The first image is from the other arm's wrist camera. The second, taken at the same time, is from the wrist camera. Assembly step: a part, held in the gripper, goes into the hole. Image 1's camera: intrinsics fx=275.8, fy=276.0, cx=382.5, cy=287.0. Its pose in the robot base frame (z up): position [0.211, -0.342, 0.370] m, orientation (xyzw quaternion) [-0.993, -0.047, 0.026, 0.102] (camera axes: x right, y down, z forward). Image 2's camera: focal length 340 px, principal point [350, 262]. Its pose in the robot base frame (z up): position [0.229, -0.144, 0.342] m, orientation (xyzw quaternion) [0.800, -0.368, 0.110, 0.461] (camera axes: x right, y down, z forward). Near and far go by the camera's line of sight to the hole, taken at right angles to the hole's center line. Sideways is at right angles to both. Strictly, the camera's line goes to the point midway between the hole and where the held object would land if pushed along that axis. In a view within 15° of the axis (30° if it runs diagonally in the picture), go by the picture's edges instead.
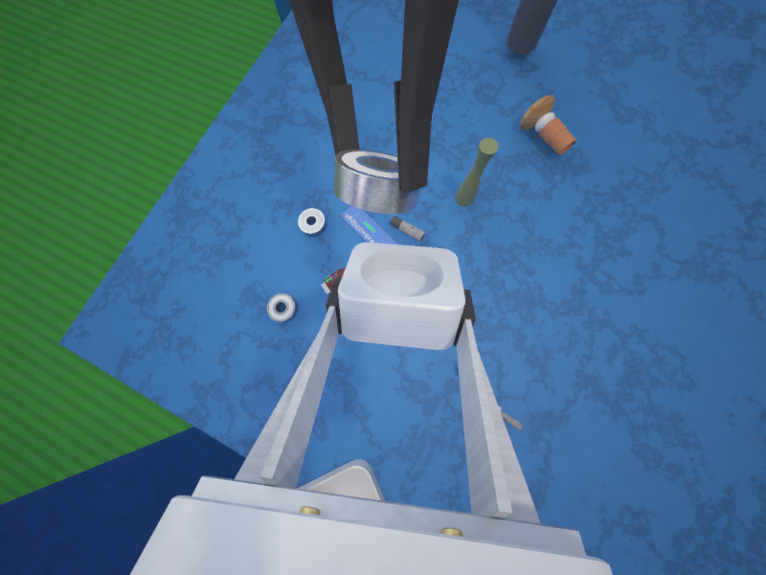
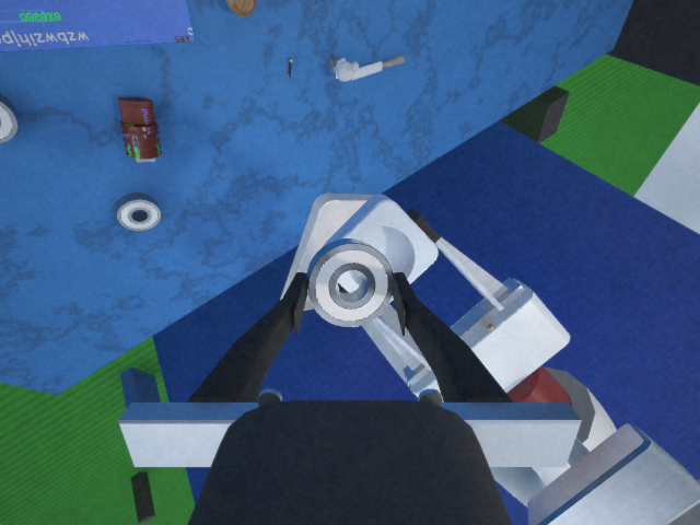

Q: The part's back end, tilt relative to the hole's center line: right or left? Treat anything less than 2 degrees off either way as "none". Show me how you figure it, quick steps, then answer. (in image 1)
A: Leading end at [376, 194]
10 mm back along its center line: [379, 171]
If it were straight, that would be at [376, 170]
The difference has a component of 3.3 px right
At about 2.36 px/mm, that's 3.3 / 2.36 = 1.4 mm
Its back end leans asin(1.4 / 10) = 8° that way, so its leading end points left
Final answer: right
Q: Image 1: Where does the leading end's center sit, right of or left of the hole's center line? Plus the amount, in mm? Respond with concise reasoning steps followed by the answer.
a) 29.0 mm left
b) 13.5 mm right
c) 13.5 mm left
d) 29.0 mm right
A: Leading end at [376, 194], hole at [402, 270]
Gap along the axis ≈ 29.1 mm
Pushed straight in, it lands at [375, 250]
Its miss has a component of 27.7 px left
Scale that way ≈ 2.05 px/mm
Offset = 27.7 / 2.05 = 13.5 mm
Final answer: c
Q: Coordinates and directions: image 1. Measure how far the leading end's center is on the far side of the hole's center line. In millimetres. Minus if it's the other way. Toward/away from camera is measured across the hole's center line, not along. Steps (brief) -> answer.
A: Image 1: leading end at [376, 194], hole at [402, 270]
Image 2: leading end at [347, 278], hole at [381, 260]
Let g be the gap along the axis, d the offset away from image 1's camera, and s the offset to the right in image 1
s ≈ -13.5 mm
In image 1 it looks 32.8 mm out along the axis: 0.82 g + 0.57 d + 0.04 s = 32.8
In image 2 it looks -0.3 mm out along the axis: 0.35 g - 0.89 d - 0.31 s = -0.3
Solving: g = 29.2 mm, d = 16.5 mm
Final answer: 16.5
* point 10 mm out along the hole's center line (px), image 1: [403, 251]
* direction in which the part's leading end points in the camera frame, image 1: [-0.17, 0.76, 0.63]
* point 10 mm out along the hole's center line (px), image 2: [384, 265]
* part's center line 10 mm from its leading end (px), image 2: [351, 284]
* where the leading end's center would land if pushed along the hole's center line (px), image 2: [343, 259]
